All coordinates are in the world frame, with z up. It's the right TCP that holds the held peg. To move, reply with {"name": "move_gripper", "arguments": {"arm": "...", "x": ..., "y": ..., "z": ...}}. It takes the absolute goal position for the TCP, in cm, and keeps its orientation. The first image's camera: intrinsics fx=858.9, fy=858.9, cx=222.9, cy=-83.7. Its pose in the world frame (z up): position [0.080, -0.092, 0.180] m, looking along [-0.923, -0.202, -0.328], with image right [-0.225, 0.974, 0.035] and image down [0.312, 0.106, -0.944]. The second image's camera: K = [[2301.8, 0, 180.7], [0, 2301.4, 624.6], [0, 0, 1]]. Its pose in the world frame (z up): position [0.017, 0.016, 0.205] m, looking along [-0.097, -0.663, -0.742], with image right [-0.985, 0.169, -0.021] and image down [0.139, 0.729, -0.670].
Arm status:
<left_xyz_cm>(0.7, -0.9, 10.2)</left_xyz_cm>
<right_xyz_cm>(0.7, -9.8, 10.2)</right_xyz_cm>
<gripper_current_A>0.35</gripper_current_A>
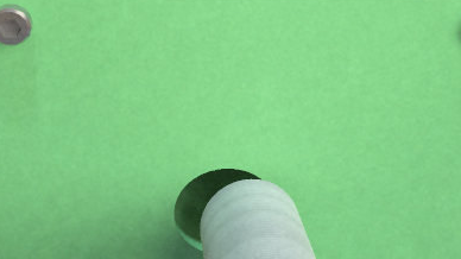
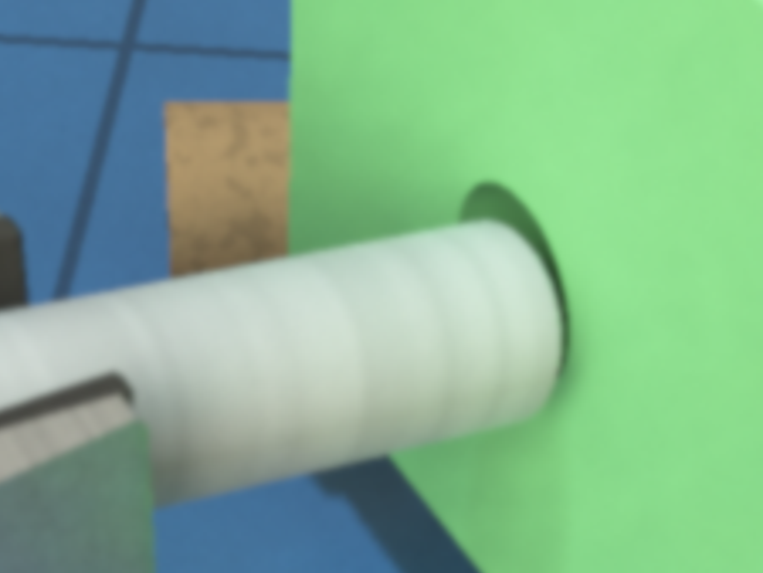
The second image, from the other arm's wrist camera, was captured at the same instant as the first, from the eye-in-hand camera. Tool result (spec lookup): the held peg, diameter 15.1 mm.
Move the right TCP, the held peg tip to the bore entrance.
{"name": "move_gripper", "arguments": {"arm": "right", "x": 0.5, "y": -10.2, "z": 10.2}}
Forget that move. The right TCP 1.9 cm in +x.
{"name": "move_gripper", "arguments": {"arm": "right", "x": 2.6, "y": -9.8, "z": 10.2}}
